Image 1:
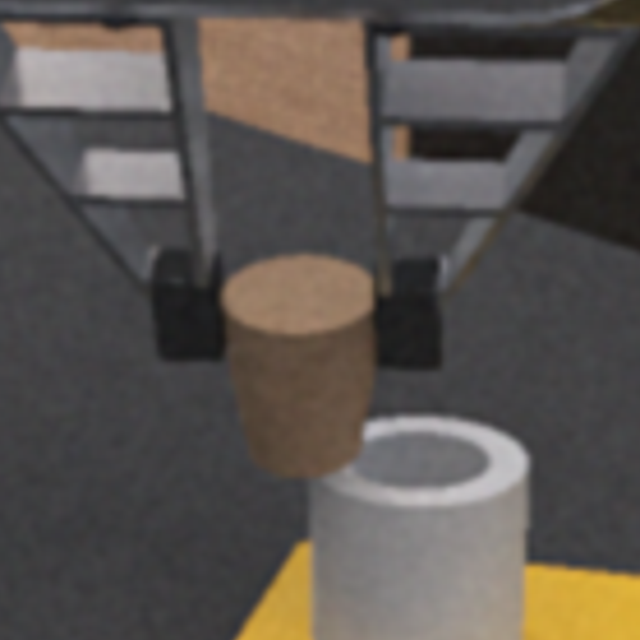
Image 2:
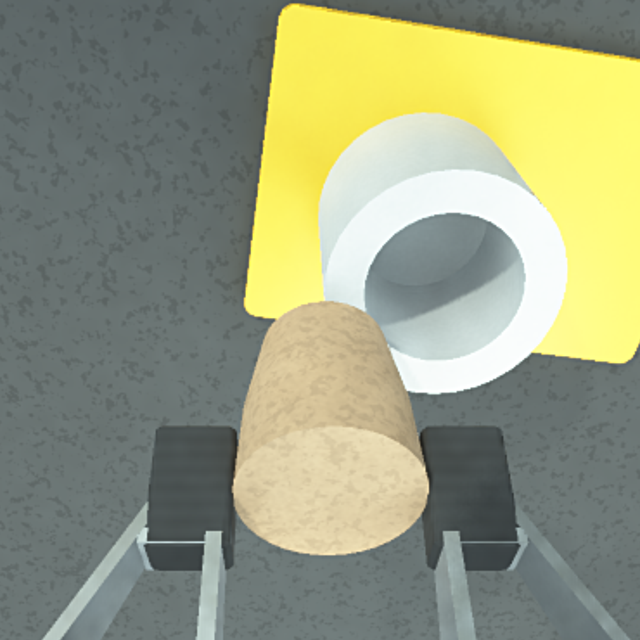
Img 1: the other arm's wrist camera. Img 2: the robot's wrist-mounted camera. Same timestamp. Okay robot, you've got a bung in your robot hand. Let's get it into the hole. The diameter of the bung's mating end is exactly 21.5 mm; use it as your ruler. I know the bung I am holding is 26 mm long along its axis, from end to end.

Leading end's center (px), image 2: [324, 351]
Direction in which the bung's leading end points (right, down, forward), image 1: [0.01, 0.89, 0.45]
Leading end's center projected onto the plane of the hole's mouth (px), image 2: [323, 336]
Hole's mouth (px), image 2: [444, 291]
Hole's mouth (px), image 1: [418, 459]
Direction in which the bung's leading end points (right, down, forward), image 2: [0.00, -0.70, 0.71]
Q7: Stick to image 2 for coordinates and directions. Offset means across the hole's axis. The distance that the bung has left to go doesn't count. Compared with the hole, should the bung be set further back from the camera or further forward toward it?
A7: Further forward
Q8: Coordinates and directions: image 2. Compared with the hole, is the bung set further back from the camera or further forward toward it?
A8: Further back
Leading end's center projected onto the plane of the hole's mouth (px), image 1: [305, 474]
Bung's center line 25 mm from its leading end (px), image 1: [300, 302]
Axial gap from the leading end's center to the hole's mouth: 4.6 mm
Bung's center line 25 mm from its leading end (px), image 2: [330, 486]
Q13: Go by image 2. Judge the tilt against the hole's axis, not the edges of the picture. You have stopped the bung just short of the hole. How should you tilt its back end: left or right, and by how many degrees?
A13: Right, 2°
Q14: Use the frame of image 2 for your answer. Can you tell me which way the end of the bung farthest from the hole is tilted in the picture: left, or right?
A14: Left
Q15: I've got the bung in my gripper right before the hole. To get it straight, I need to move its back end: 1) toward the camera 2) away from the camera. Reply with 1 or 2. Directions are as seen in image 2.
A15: 1
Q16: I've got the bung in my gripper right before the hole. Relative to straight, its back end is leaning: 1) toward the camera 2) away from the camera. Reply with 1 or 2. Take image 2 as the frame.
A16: 2
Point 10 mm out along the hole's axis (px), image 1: [419, 399]
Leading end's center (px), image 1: [305, 446]
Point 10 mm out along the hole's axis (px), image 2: [456, 323]
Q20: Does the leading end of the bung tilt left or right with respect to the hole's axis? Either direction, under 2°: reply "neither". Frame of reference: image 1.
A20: neither
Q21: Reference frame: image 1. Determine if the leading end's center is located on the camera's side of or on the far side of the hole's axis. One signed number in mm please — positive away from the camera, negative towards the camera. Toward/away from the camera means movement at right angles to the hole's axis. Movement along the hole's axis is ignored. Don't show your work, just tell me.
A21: -5.3
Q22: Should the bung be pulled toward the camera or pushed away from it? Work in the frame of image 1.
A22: pushed
